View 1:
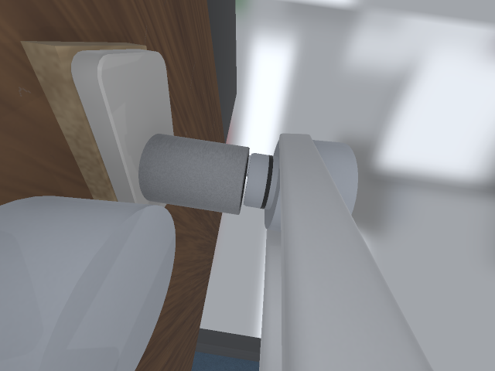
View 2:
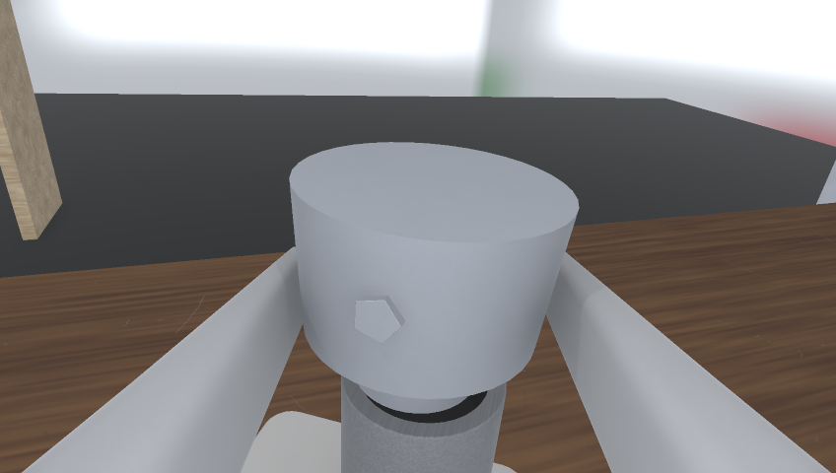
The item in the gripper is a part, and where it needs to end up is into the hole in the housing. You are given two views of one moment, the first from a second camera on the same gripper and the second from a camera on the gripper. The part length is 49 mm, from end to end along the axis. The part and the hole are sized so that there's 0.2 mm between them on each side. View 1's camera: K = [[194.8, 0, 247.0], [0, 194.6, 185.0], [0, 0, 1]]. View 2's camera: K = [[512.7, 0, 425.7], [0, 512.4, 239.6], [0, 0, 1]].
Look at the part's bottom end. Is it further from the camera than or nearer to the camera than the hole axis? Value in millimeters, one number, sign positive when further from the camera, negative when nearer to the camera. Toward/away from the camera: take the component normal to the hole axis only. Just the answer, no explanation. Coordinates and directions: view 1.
-1.8
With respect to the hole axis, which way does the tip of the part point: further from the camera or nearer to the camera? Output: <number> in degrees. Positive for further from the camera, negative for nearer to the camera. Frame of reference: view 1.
-1
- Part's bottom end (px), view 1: [247, 179]
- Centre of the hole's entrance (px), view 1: [244, 181]
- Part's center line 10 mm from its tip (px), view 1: [264, 181]
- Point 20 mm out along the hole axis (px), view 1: [277, 186]
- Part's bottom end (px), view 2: [415, 368]
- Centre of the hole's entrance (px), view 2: [424, 373]
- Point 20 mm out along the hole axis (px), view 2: [430, 306]
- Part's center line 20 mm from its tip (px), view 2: [422, 299]
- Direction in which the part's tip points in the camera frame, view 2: [-0.09, 0.90, 0.43]
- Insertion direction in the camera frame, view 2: [-0.07, 0.90, 0.44]
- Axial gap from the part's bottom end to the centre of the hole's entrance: 1.5 mm
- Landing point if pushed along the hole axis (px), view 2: [414, 373]
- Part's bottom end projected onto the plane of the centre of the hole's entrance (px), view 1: [244, 178]
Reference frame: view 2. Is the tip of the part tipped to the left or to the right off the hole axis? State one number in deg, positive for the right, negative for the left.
-1
